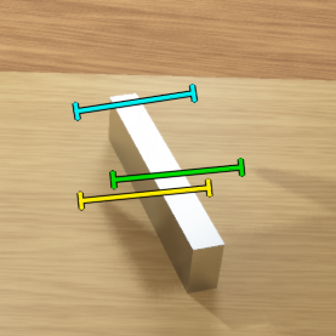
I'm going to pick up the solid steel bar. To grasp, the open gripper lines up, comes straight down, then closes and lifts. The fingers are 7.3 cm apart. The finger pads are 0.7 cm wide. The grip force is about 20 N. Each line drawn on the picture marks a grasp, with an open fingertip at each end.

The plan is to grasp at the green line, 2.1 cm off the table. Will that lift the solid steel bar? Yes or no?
Yes
